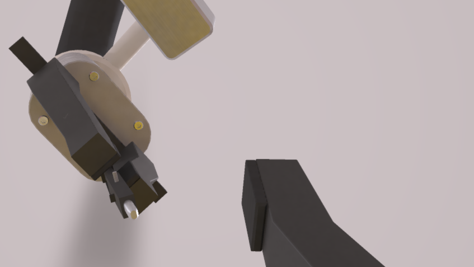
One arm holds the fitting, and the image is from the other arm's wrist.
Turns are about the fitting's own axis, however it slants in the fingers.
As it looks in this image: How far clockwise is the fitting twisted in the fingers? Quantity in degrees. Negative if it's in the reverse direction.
+28
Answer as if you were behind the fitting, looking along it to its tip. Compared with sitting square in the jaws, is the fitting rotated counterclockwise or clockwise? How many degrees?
Counterclockwise, 28°
